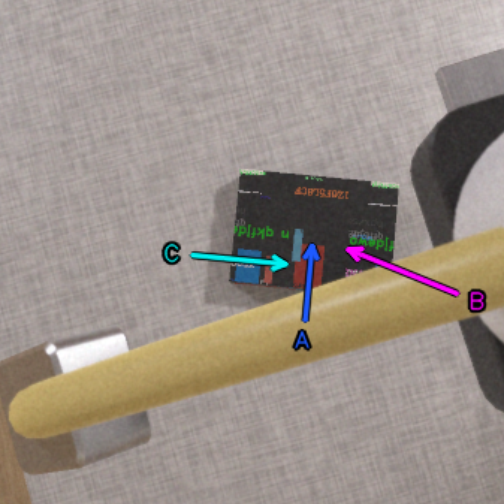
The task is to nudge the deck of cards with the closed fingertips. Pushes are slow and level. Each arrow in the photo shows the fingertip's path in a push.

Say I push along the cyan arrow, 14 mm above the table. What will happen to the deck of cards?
It slides, and turns counterclockwise by about 25° (seen from above).
